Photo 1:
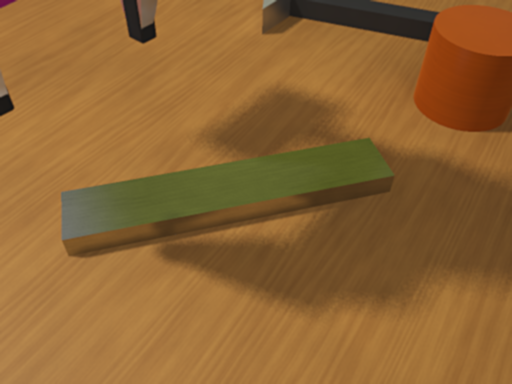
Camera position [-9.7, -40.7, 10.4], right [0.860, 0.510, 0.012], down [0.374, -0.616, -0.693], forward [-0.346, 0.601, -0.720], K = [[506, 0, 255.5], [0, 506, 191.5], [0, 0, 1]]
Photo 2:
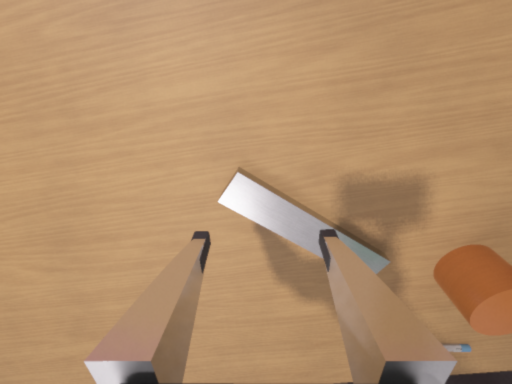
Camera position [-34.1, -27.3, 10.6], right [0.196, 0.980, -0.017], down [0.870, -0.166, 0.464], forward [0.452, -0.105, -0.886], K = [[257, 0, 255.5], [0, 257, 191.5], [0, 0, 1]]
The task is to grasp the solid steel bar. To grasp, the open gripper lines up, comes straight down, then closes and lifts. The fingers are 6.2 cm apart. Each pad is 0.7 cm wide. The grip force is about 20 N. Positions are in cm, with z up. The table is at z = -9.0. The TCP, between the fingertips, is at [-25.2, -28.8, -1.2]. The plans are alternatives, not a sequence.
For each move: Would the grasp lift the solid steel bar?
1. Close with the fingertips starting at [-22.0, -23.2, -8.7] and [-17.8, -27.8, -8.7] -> Yes
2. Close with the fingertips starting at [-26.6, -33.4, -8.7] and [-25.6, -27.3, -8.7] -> No
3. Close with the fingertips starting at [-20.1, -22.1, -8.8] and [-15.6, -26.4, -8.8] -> Yes
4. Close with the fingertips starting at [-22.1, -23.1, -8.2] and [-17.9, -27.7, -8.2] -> Yes
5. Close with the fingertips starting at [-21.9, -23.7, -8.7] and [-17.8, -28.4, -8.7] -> Yes
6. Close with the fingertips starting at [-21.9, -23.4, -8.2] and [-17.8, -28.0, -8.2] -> Yes
